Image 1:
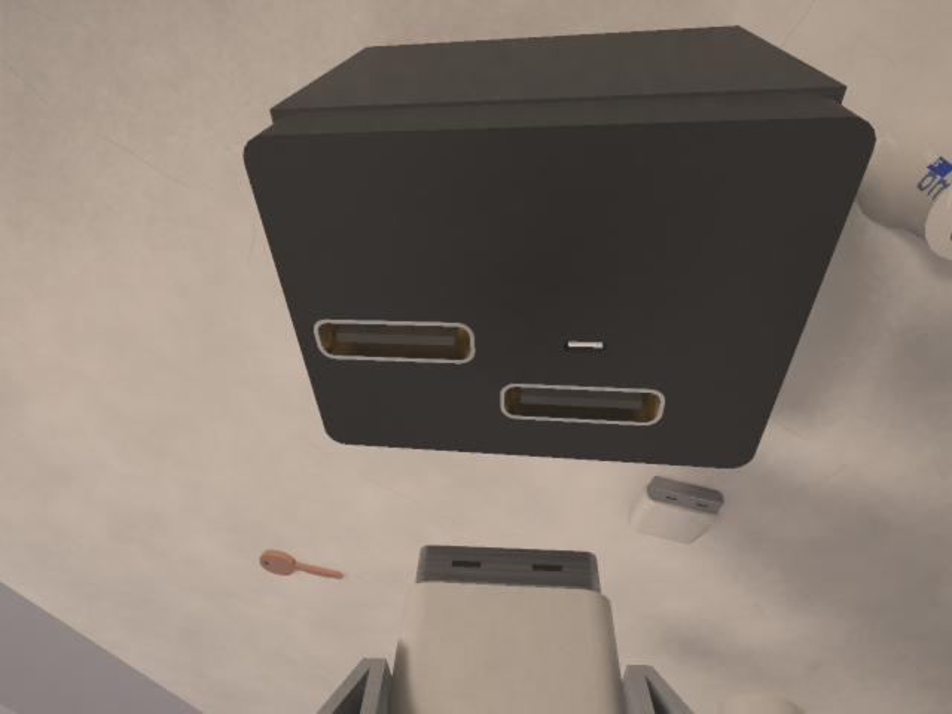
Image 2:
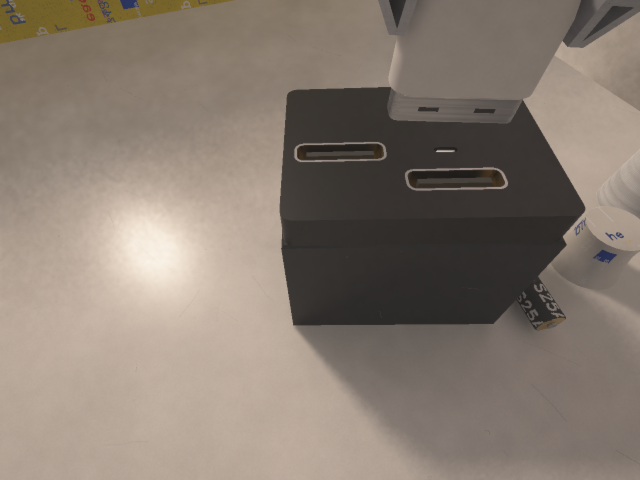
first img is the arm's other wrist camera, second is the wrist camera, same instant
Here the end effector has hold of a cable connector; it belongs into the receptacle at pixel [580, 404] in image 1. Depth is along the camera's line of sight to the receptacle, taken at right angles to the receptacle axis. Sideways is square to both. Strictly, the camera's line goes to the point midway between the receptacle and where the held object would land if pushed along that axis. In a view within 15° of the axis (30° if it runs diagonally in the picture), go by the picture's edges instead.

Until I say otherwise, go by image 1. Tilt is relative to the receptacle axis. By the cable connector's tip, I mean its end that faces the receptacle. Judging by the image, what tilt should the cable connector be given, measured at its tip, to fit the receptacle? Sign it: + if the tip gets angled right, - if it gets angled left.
3°

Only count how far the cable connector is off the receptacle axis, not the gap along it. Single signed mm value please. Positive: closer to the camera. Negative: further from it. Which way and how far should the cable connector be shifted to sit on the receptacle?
8.5

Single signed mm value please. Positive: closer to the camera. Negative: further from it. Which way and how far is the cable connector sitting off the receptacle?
-8.5

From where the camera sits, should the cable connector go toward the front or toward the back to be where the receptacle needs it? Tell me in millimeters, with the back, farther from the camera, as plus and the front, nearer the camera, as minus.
-8.5 mm

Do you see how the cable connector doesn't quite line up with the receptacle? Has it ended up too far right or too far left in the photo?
It's ended up too far left.
